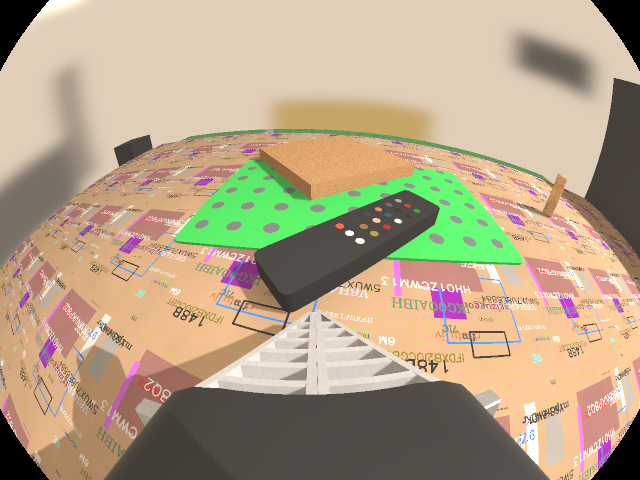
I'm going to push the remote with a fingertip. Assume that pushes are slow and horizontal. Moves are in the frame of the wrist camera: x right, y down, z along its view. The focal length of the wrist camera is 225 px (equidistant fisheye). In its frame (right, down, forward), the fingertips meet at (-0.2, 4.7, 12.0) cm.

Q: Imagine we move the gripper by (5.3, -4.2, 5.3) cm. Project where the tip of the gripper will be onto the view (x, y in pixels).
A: (383, 245)

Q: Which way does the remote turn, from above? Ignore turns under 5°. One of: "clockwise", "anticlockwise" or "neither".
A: neither
